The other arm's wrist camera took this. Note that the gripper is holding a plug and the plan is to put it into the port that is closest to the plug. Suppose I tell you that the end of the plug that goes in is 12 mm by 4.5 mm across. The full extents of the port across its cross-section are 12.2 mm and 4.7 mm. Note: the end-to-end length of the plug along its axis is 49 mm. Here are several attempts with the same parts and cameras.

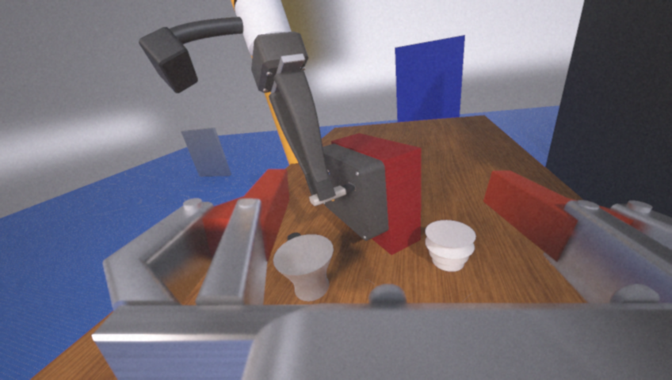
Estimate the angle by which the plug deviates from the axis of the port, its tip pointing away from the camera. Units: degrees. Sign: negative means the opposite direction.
0

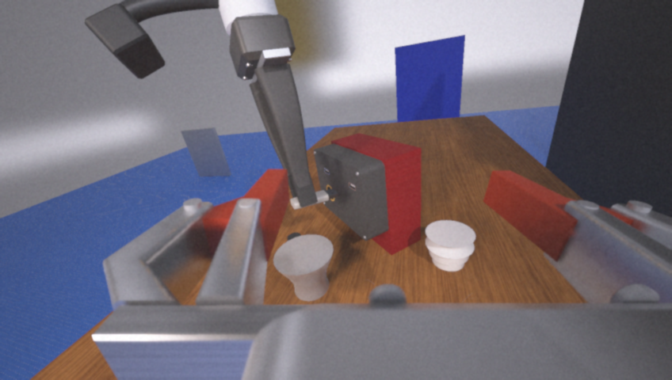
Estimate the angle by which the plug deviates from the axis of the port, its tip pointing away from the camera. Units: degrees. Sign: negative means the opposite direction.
2

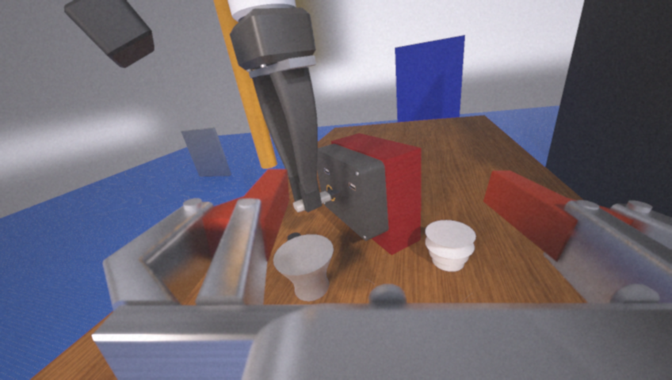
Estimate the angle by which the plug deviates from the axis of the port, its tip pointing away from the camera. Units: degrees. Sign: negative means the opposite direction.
0

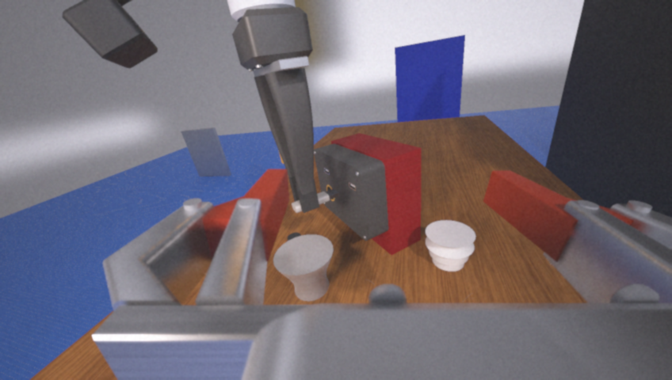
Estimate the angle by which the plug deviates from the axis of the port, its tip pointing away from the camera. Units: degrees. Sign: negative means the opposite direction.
0

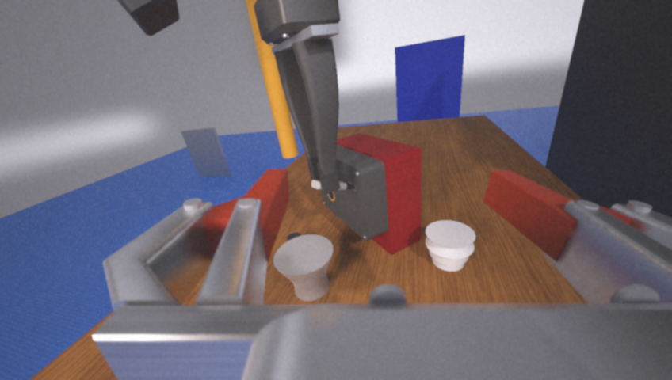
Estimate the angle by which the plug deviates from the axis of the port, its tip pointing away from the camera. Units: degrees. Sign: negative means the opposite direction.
24

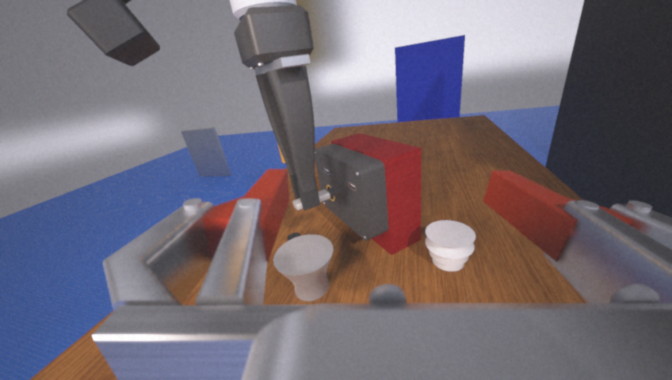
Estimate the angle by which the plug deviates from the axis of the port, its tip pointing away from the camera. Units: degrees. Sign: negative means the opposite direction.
0

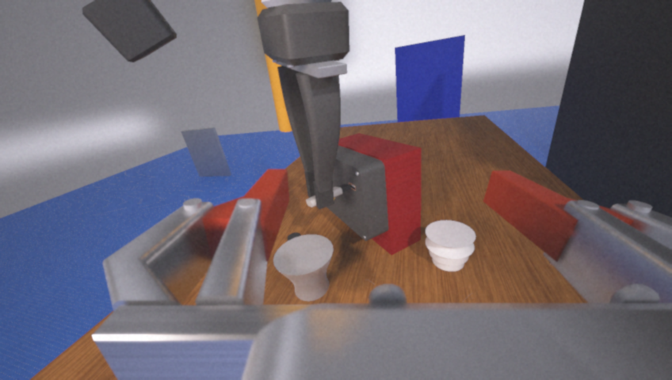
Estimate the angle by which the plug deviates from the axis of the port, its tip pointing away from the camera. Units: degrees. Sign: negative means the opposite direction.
4

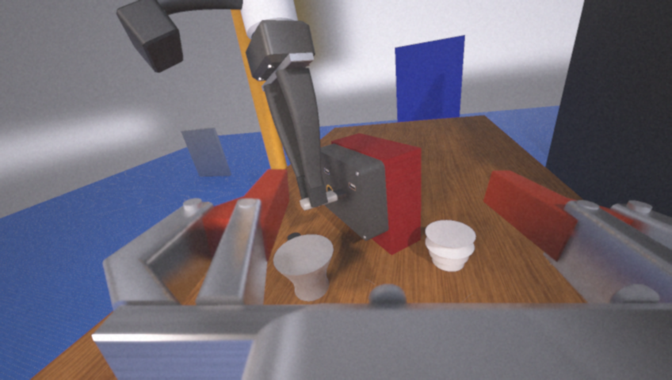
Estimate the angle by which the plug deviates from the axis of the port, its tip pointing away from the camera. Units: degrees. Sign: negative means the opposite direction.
1
